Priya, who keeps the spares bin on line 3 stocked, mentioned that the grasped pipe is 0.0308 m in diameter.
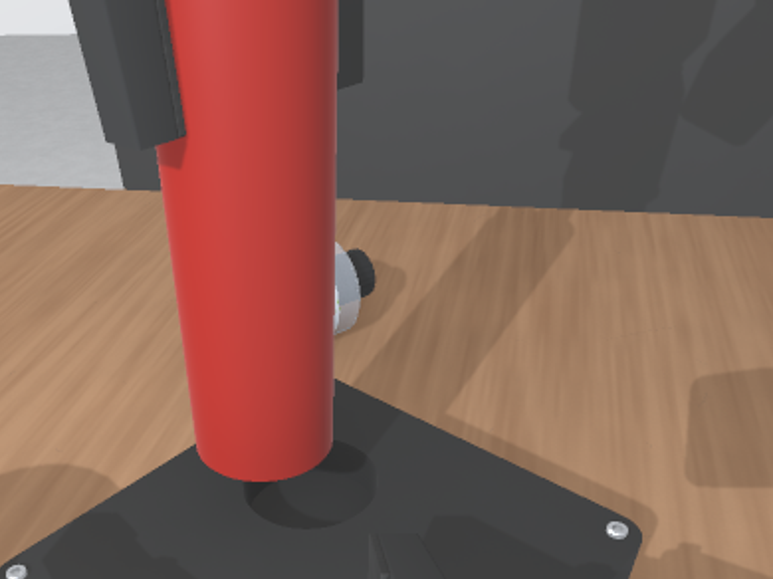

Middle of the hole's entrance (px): (310, 480)
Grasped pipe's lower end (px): (264, 438)
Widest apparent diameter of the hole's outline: 136 px
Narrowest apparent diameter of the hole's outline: 90 px
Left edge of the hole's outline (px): (242, 486)
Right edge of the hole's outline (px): (377, 473)
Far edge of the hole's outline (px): (304, 438)
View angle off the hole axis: 49°
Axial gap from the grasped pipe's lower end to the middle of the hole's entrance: 14.9 mm
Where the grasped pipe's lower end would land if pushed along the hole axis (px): (270, 487)
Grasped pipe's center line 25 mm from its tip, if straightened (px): (253, 341)
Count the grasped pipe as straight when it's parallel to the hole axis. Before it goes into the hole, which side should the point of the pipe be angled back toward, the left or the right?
It should be angled back toward the right.
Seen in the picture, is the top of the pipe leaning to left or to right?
right
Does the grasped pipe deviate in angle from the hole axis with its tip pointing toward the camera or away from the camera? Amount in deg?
2° toward
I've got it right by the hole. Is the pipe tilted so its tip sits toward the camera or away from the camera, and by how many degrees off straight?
Tip toward the camera, 2°
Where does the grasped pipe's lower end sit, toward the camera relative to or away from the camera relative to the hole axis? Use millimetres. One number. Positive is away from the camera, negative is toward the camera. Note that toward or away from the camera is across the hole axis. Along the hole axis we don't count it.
-1.2
